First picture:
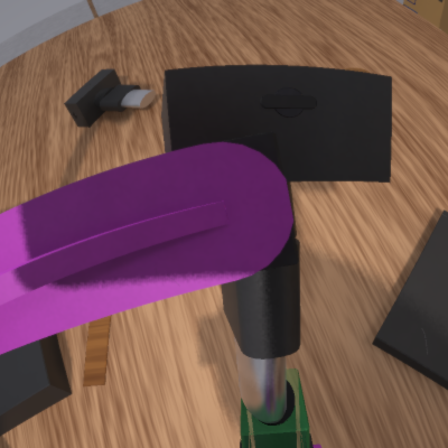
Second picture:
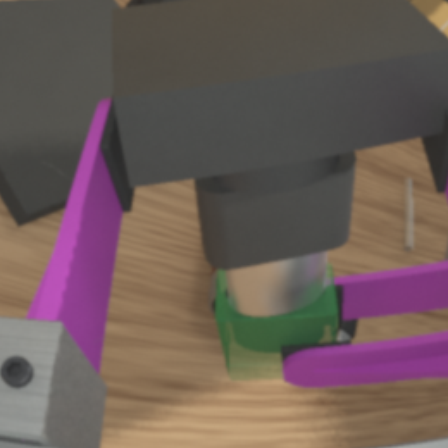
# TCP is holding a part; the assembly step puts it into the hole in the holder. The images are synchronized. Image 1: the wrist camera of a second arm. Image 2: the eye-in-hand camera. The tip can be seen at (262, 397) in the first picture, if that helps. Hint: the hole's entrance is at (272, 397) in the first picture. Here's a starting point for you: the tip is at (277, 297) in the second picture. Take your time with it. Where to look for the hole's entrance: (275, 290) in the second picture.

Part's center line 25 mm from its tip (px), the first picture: (257, 310)
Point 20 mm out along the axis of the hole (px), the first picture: (266, 328)
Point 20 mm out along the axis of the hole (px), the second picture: (270, 239)
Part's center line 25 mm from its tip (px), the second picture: (276, 228)
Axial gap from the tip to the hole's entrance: 1 mm
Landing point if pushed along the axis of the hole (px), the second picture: (277, 298)
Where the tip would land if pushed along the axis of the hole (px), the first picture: (262, 399)

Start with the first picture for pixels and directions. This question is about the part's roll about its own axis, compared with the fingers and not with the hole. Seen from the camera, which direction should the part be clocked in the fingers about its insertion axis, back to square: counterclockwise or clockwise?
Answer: clockwise

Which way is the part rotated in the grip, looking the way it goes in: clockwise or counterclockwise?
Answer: counterclockwise

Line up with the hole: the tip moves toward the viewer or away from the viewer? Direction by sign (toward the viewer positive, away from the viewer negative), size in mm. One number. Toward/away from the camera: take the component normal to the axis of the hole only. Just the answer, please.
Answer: -1

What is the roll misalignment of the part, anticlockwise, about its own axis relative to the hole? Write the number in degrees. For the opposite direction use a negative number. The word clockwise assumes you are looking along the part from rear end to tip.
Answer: 13

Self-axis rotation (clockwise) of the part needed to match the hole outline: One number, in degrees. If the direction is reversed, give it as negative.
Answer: 13

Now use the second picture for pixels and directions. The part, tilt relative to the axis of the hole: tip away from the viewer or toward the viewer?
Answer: Toward

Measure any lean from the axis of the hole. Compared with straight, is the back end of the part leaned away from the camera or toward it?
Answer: Away from the camera
